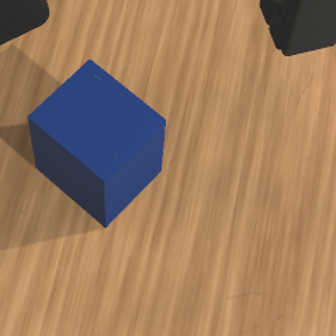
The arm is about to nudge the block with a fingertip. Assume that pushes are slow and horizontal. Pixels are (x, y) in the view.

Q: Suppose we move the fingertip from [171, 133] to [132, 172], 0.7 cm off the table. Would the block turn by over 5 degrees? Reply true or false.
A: true
